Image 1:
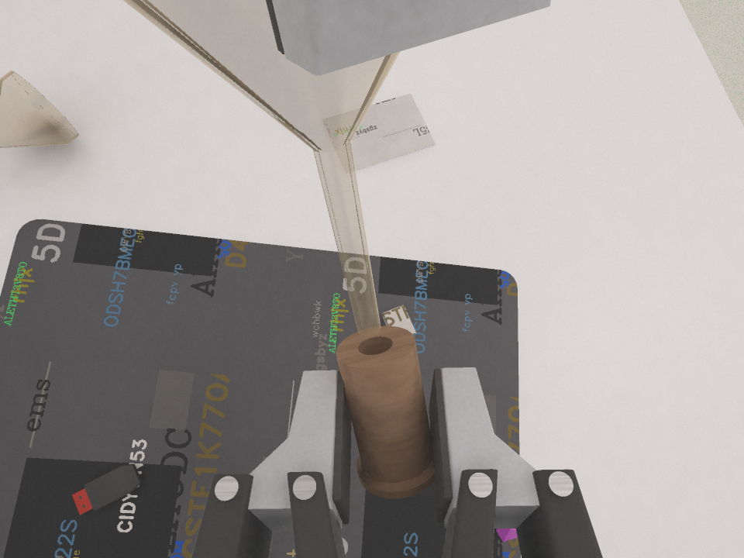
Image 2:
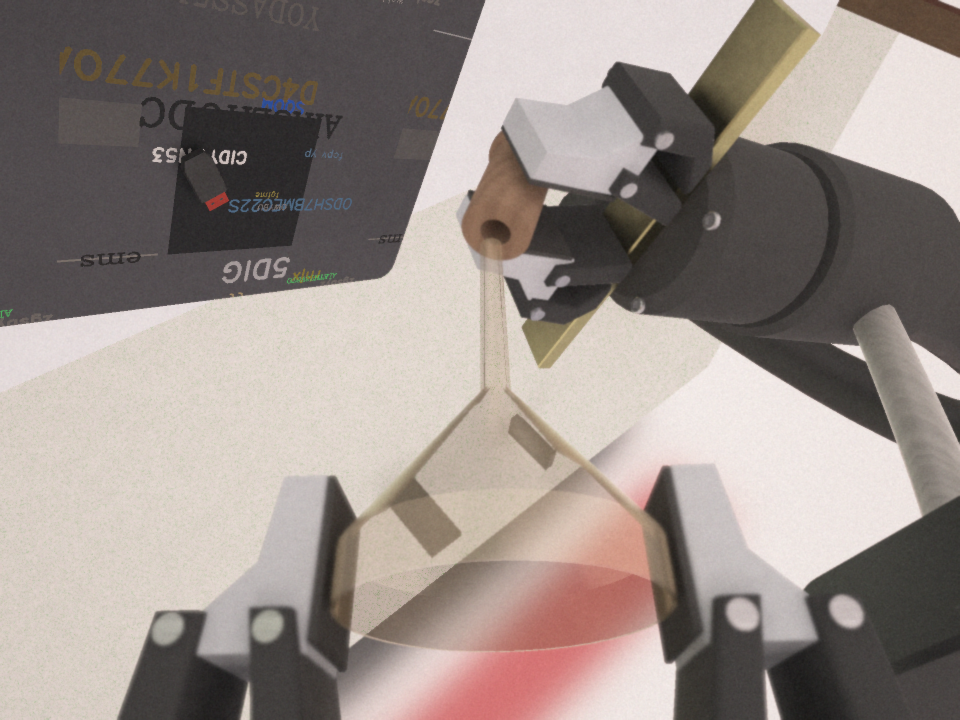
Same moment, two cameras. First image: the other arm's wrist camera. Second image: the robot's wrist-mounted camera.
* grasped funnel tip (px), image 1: (369, 328)
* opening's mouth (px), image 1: (375, 345)
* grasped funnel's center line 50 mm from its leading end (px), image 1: (323, 105)
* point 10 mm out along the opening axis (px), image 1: (367, 305)
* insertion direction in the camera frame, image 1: [0.18, 0.91, 0.37]
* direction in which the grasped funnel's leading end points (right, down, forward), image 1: [0.14, 0.77, 0.62]
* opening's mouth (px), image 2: (495, 232)
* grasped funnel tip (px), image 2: (490, 245)
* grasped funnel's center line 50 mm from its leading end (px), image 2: (496, 420)
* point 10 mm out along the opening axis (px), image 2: (485, 257)
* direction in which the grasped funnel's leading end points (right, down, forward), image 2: [-0.01, -0.81, 0.58]
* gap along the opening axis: 4.6 mm
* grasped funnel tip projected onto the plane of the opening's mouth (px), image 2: (495, 234)
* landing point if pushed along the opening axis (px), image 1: (372, 346)
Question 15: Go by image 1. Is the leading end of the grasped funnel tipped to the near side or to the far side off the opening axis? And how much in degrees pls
far side, 16.9°
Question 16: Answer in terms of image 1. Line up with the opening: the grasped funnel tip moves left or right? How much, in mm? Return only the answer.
right, 0.6 mm
